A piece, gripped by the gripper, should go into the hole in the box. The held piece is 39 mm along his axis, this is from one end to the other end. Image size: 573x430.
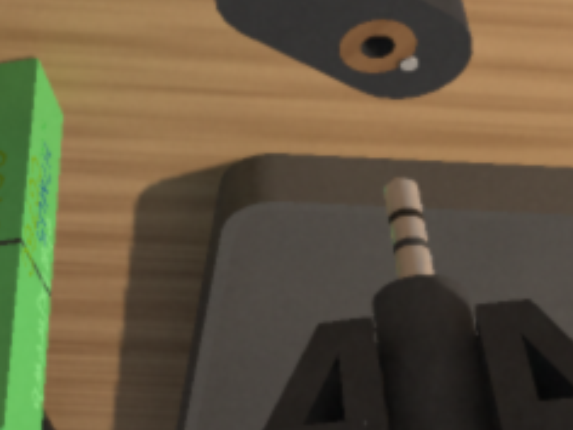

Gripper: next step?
It's lined up and straight, so guide it straight in.
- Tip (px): [400, 185]
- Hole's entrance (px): [377, 46]
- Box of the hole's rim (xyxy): [360, 34, 395, 58]
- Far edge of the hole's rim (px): [379, 58]
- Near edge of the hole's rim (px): [375, 34]
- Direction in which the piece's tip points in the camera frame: [0.00, -0.69, 0.72]
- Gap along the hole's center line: 20 mm
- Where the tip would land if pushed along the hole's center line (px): [376, 46]
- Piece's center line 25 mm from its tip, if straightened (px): [438, 406]
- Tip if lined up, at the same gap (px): [401, 184]
